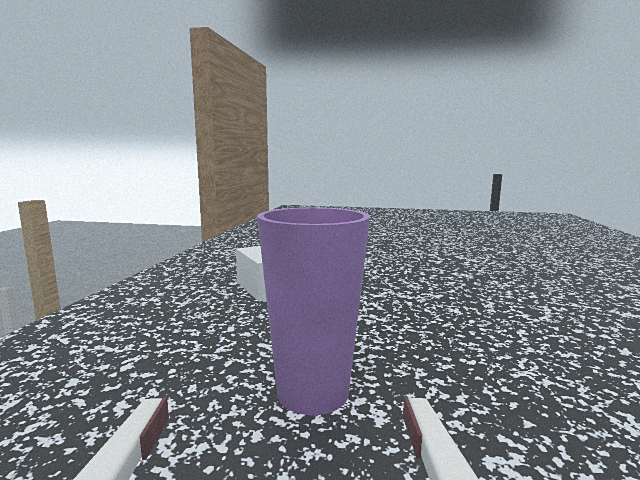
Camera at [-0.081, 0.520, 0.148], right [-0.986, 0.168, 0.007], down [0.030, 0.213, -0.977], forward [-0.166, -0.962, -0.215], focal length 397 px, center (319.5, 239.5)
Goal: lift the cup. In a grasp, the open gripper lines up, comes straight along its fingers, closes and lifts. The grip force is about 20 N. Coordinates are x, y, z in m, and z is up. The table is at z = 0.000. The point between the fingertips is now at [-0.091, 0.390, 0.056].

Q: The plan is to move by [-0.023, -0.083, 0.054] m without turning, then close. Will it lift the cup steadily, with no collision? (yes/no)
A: yes

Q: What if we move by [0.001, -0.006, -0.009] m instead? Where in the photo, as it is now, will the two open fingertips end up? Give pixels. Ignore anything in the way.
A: [171, 418] and [394, 417]

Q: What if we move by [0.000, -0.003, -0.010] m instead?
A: [171, 426] and [399, 426]

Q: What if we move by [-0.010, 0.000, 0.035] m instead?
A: [190, 316] and [434, 316]
